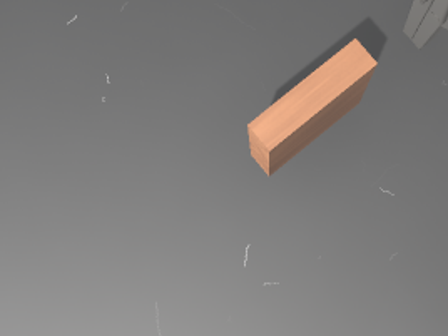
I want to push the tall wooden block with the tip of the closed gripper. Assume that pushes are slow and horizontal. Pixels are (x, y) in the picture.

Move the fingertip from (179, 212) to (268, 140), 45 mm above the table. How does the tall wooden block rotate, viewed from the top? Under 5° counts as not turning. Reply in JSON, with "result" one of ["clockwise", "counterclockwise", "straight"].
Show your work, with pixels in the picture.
In the picture, it goes mostly right.
The center of mass is at (308, 113). Projected to the push's height, it's at (309, 107).
The push's line passes through the center of mass.
Pushing right, through the center of mass, slides it with almost no turn.
Answer: {"result": "straight"}
